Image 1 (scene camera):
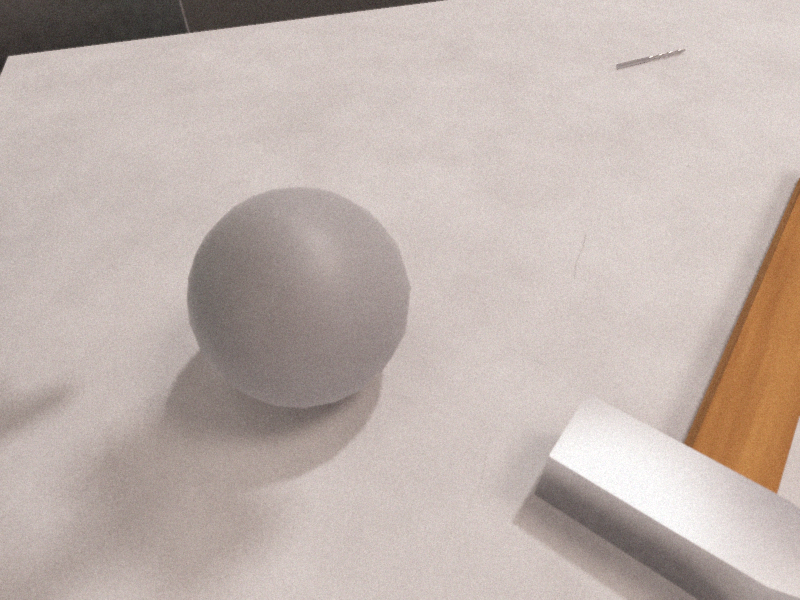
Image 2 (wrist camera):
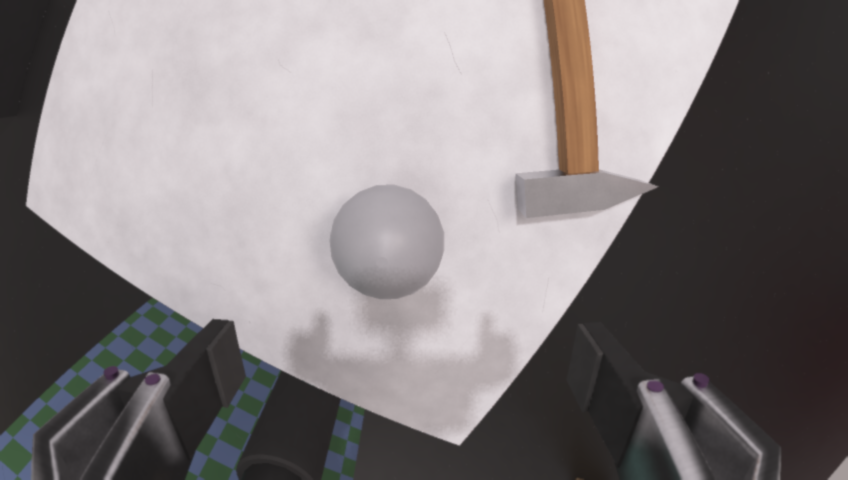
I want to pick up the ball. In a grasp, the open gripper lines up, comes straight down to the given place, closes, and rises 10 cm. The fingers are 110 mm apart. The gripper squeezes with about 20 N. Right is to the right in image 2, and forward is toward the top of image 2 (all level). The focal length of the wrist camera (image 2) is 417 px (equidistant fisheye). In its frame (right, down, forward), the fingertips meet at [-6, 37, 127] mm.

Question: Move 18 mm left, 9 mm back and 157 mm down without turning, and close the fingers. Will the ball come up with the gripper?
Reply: Yes

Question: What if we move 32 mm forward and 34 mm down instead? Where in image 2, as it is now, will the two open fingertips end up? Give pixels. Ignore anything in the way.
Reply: [261, 229] and [553, 231]

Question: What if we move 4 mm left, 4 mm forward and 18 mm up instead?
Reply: [204, 369] and [578, 376]

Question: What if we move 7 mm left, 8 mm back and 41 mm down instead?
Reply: [264, 313] and [522, 317]

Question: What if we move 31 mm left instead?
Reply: [166, 342] and [479, 357]
